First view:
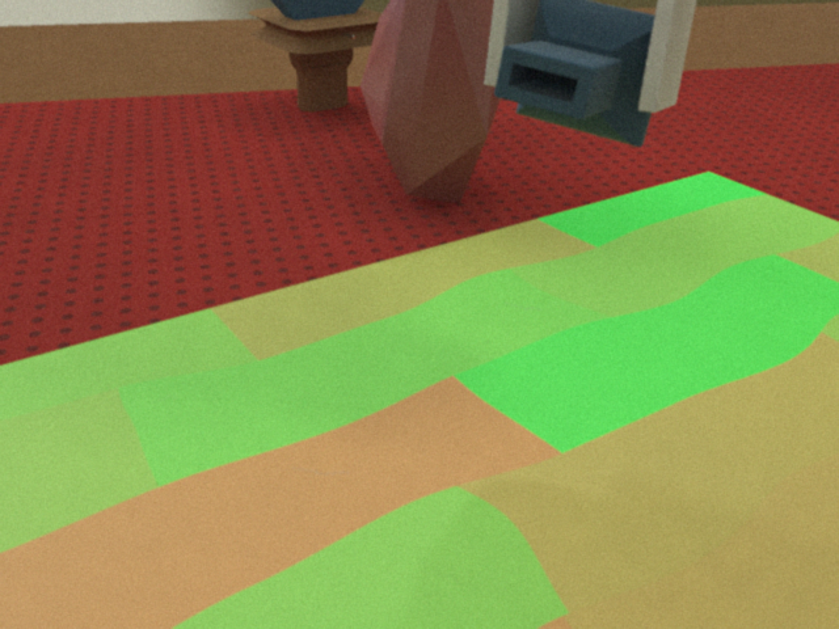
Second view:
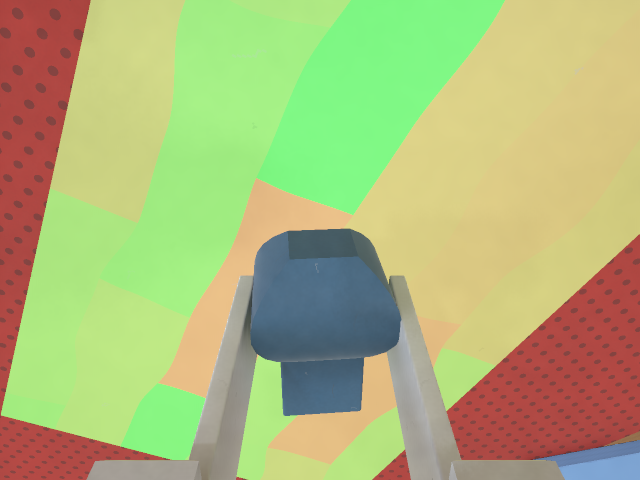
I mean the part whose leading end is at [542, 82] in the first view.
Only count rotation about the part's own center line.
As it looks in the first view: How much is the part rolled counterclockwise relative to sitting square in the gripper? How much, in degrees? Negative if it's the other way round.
-5
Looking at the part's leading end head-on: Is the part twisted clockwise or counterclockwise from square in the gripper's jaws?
clockwise
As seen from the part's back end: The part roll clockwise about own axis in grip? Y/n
no
